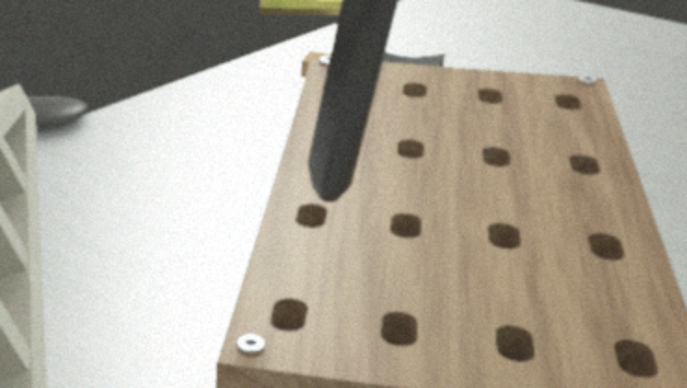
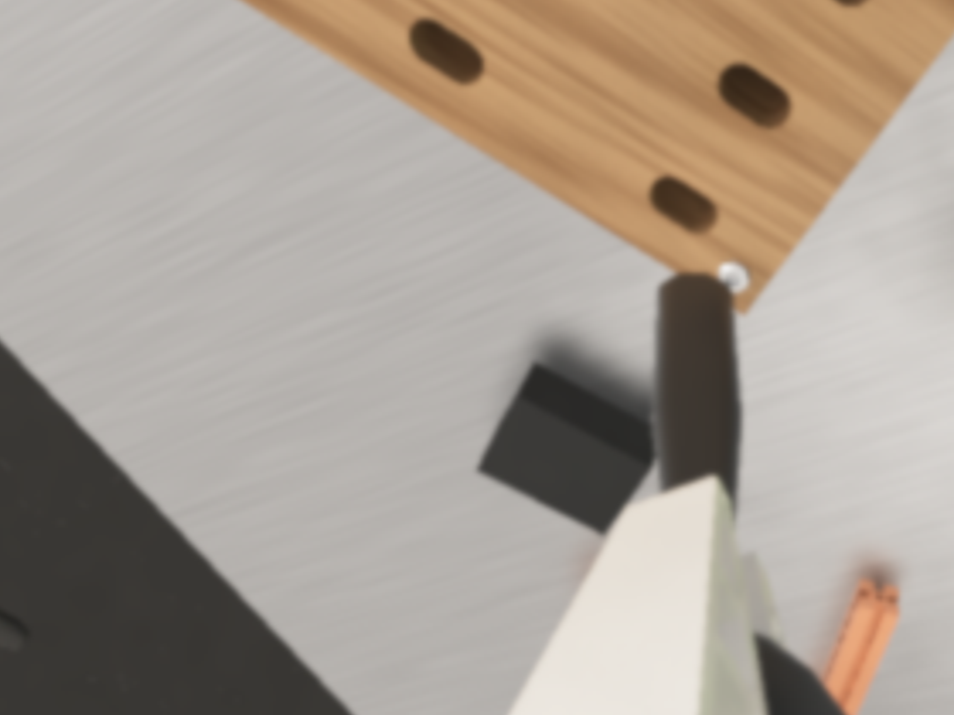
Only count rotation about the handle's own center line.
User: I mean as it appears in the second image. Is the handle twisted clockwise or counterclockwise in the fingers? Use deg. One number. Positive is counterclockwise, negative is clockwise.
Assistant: -25.0

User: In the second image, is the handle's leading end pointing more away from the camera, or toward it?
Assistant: away
